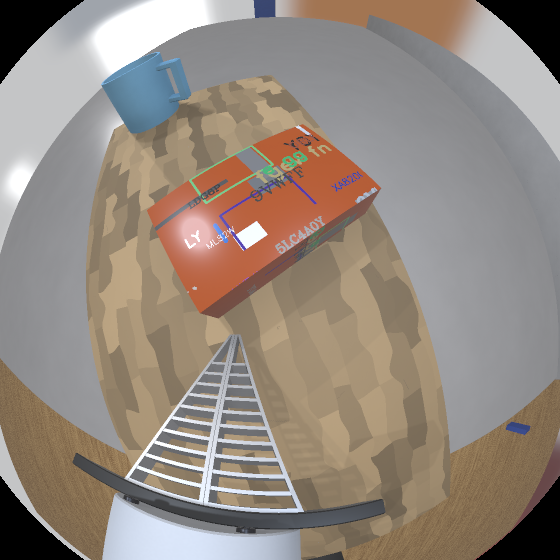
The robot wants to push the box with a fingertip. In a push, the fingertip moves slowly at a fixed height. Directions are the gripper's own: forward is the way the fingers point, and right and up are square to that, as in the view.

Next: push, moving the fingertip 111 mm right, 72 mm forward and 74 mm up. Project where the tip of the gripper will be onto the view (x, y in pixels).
(386, 194)

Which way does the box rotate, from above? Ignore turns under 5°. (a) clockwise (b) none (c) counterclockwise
b

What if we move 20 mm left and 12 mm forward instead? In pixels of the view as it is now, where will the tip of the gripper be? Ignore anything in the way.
(209, 324)

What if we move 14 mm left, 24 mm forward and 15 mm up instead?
(218, 295)
